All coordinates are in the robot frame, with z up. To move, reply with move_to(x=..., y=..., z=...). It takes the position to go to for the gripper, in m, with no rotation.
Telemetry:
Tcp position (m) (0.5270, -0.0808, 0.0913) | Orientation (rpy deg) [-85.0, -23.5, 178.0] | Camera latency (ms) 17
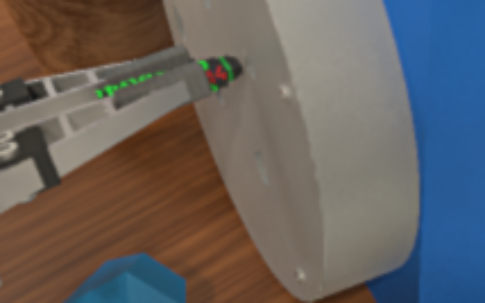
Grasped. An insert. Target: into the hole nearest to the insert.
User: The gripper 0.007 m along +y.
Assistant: move_to(x=0.5270, y=-0.0738, z=0.0913)
